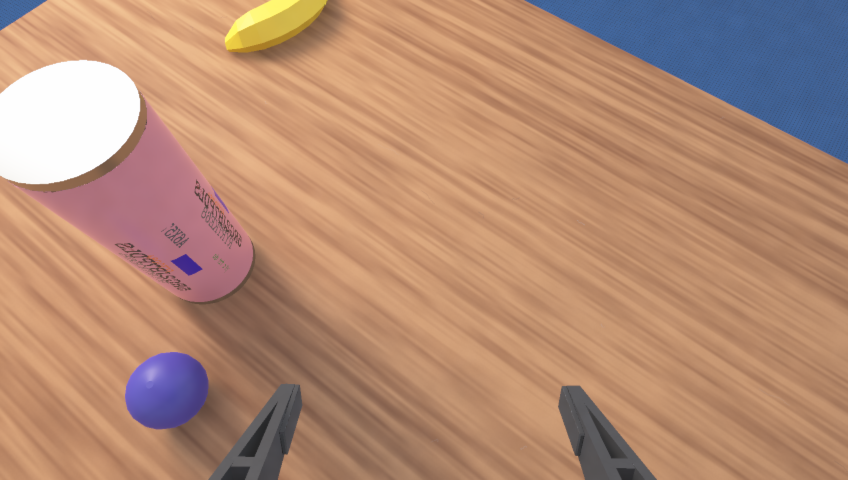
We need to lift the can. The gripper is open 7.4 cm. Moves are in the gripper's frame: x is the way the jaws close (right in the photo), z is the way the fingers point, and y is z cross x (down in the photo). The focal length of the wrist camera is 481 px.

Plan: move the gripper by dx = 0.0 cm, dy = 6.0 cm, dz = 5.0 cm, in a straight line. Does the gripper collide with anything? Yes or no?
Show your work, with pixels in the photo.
Path of the gripper's tip: (430, 395) to (425, 416)
Height above the table: 12.6 cm to 4.8 cm
Nothing is in the way.
Answer: No

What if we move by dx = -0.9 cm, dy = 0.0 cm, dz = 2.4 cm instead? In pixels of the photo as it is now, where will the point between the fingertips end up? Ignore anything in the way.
(401, 343)

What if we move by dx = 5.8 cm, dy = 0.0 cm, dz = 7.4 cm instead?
(563, 270)
